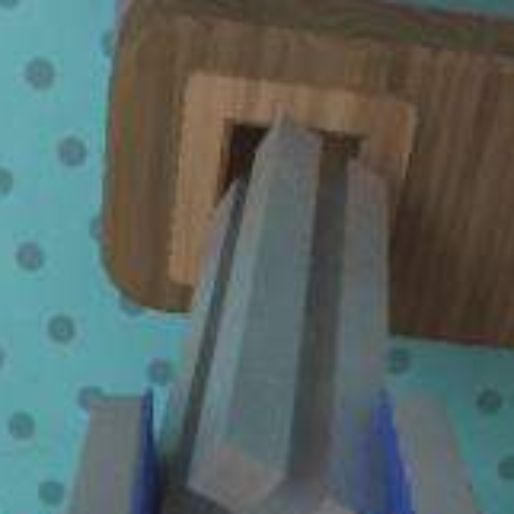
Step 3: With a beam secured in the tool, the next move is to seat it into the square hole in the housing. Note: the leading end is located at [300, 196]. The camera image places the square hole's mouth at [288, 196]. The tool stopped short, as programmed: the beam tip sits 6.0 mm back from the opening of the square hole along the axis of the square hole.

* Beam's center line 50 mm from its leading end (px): [277, 372]
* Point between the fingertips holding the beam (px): [265, 422]
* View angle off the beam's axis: 26.1°
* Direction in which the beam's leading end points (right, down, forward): [0.08, -0.63, 0.77]
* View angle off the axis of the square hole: 24.8°
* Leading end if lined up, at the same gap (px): [289, 212]
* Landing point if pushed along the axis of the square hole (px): [298, 180]

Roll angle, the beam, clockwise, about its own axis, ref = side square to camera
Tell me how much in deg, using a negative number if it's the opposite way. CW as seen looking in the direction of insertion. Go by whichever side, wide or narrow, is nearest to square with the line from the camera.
26.9

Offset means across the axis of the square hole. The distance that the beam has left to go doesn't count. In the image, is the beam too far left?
No

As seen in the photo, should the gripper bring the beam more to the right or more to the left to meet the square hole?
It should bring it more to the left.

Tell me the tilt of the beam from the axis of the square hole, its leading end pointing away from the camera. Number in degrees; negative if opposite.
-0.6

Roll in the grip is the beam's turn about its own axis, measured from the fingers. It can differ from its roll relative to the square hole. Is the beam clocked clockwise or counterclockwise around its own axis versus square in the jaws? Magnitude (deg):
Clockwise, 31.6°

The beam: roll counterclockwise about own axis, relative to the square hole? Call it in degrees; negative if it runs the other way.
-25.1

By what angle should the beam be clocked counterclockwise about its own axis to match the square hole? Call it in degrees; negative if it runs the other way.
25.1

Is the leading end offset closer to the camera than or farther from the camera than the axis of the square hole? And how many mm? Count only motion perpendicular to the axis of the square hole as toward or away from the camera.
Closer, 2 mm

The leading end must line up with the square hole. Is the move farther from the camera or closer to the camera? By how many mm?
Farther, 2 mm

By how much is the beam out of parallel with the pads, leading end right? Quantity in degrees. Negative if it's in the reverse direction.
6.4
